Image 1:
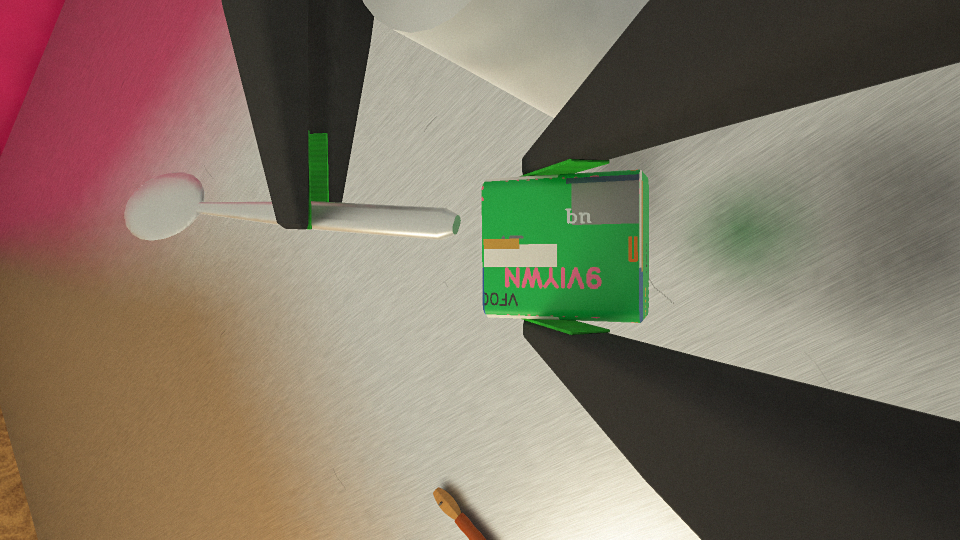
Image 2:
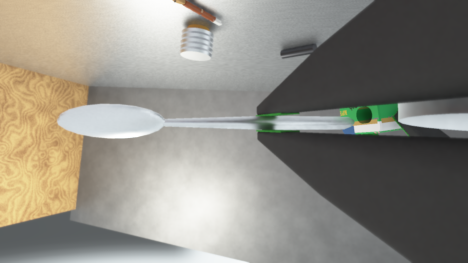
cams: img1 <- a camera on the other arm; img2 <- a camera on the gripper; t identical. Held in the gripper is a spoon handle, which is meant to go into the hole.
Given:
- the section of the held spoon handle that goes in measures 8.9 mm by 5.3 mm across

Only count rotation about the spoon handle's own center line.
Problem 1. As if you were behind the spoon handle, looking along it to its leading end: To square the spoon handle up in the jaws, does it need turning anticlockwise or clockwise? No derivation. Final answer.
Clockwise
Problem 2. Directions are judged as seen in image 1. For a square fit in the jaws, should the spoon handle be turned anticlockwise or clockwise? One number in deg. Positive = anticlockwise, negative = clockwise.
+28
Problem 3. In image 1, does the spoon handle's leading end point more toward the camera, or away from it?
Toward
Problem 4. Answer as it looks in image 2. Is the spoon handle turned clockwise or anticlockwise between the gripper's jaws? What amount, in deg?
Anticlockwise, 28°
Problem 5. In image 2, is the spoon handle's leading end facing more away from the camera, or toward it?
Away
